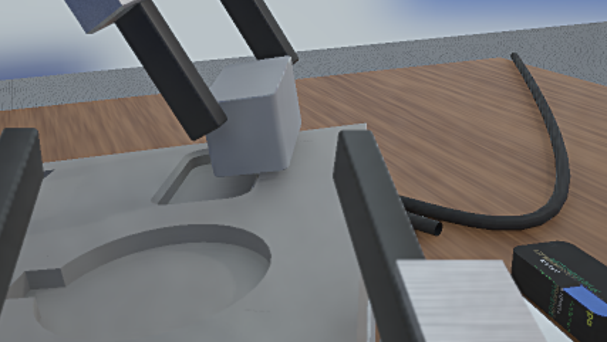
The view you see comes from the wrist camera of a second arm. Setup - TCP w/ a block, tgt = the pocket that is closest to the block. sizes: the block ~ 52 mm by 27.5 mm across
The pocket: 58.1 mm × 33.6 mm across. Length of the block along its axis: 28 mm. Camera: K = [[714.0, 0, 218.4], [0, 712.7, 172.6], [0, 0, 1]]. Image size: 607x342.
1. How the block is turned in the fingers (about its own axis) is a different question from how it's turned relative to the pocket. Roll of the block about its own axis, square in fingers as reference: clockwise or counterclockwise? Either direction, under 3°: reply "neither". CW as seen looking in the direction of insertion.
counterclockwise
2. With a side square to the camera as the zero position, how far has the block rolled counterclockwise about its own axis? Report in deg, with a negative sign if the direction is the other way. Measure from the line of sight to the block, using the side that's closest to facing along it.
-12
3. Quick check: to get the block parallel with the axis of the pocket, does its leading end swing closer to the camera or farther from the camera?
closer
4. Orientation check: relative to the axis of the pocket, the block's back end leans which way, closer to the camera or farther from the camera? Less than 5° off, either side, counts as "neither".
neither
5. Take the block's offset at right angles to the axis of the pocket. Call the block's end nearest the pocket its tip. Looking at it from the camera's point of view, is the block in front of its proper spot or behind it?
behind
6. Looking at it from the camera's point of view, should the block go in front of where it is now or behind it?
front
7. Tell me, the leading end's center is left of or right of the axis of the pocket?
right
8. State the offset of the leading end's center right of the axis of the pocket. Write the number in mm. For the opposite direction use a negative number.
18.8
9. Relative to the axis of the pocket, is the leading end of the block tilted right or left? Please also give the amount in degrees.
right, 1°
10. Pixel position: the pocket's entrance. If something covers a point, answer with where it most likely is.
(215, 170)
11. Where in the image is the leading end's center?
(260, 147)
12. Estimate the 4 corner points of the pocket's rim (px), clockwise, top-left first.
(191, 151), (269, 142), (245, 194), (152, 204)
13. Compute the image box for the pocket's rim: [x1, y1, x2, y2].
[152, 142, 269, 204]
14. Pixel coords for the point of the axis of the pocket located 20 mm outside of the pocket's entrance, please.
(205, 120)
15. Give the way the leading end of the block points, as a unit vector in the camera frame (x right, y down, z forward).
[0.19, 0.91, 0.36]
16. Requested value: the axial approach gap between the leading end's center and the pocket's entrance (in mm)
3.6 mm
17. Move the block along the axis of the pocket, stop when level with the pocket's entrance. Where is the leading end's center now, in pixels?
(262, 156)
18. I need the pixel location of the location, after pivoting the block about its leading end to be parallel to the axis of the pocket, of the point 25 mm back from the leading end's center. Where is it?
(249, 85)
